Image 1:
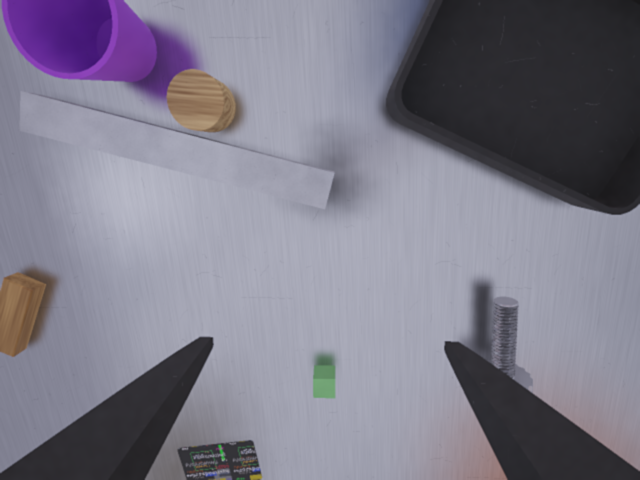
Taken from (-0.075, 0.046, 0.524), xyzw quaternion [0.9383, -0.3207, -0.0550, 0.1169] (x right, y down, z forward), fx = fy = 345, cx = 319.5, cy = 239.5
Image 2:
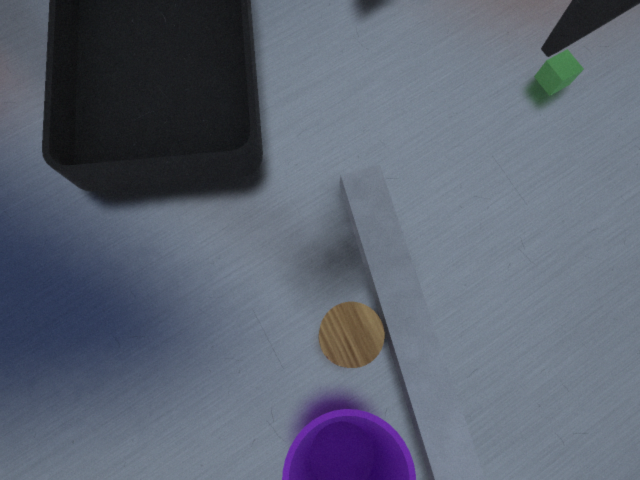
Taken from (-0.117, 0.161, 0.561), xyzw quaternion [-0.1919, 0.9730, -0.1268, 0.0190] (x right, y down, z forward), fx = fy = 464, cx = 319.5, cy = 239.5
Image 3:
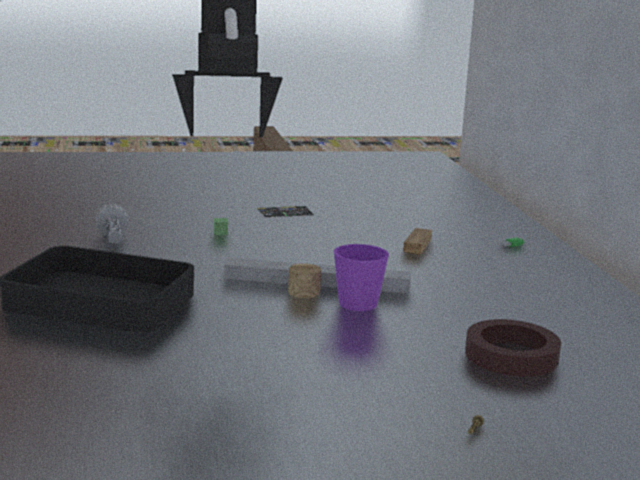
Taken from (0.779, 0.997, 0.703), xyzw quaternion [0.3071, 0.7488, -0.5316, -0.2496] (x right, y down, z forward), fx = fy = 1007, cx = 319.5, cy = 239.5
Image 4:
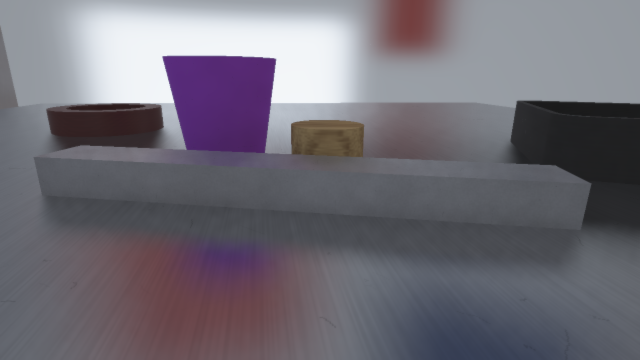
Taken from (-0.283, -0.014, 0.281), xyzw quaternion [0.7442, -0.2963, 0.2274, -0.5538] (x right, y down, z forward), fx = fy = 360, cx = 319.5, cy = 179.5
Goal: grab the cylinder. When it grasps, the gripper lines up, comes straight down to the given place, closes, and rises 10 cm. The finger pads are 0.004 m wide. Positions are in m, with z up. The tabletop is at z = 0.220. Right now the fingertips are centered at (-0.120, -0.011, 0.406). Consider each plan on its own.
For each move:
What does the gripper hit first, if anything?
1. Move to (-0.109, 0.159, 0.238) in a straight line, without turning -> The cup
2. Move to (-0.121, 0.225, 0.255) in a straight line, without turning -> The cup
